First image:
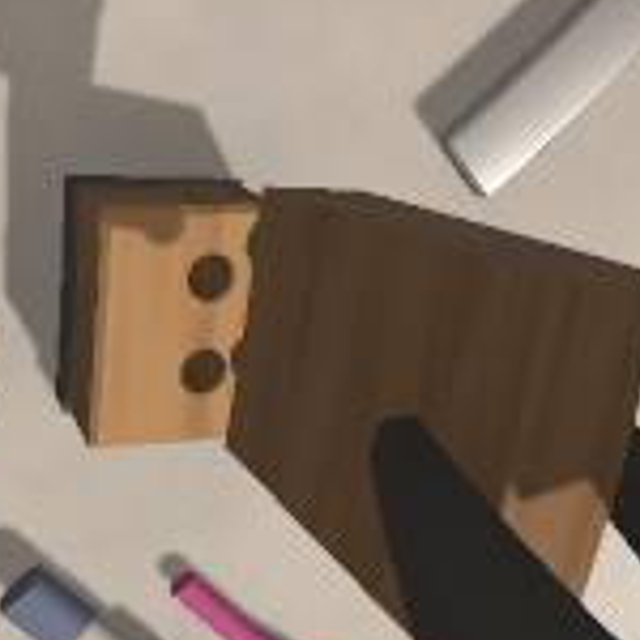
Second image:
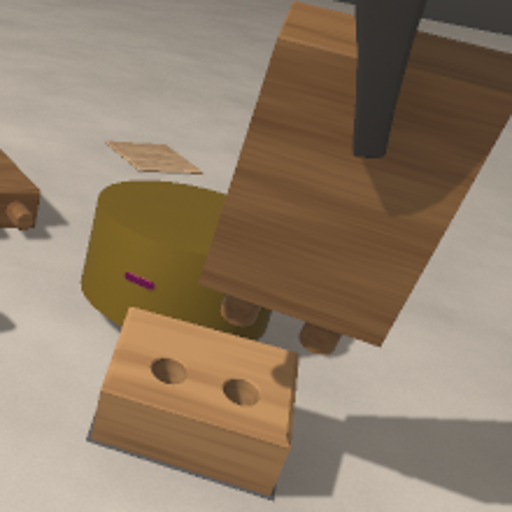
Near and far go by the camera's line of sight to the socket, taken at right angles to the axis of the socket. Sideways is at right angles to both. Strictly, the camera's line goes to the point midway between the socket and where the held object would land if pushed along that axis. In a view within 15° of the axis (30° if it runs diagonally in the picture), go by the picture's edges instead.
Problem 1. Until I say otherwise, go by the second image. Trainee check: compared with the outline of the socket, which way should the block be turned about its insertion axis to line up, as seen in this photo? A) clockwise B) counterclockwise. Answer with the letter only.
B
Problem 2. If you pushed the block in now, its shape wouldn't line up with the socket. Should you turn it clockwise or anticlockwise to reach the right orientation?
Turn it anticlockwise.
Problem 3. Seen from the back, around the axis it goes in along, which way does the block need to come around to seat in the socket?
Counterclockwise
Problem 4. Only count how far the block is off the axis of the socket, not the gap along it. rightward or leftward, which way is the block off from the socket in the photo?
rightward
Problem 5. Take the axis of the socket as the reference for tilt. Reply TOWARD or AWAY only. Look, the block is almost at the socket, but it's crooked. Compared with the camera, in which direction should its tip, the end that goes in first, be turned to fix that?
TOWARD
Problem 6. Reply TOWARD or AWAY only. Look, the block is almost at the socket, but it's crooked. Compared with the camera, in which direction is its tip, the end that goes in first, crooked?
AWAY
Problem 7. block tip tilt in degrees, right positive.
-2
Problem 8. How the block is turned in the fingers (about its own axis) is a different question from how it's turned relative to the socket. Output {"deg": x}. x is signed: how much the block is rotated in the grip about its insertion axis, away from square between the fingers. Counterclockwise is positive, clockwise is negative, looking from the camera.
{"deg": -4}
